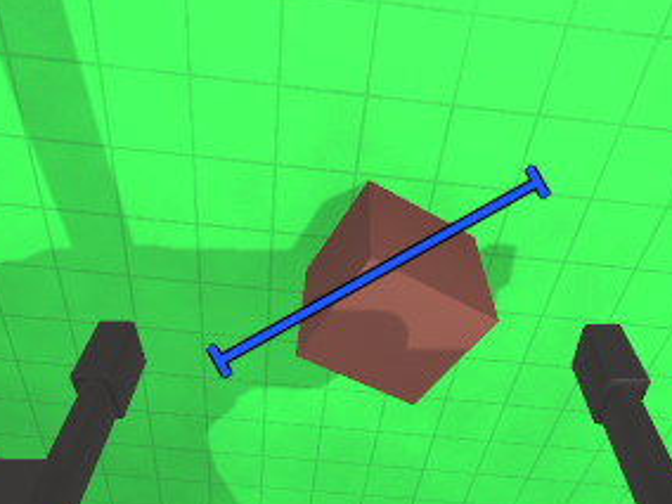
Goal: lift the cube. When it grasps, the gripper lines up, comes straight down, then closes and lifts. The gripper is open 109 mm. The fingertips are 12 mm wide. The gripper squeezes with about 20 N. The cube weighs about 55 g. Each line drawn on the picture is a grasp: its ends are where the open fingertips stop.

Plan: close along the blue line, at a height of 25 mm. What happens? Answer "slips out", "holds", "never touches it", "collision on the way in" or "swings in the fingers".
holds
